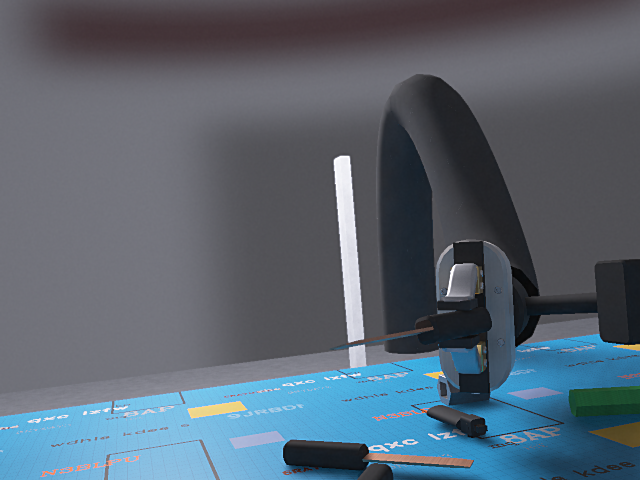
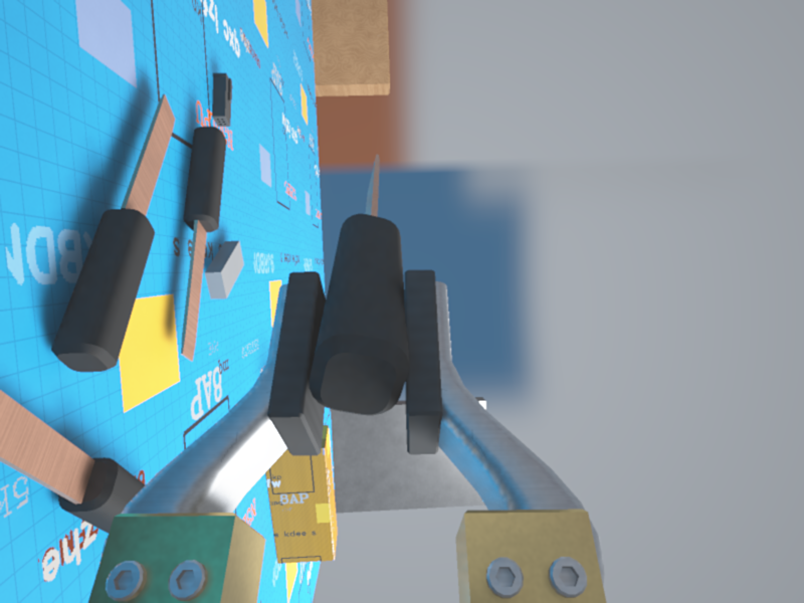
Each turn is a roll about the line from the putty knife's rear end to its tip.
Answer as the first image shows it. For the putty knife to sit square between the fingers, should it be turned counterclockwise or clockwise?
Clockwise
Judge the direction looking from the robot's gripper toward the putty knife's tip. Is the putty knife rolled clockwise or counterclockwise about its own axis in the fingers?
Clockwise
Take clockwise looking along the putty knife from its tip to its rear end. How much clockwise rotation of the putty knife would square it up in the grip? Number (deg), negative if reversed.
+15
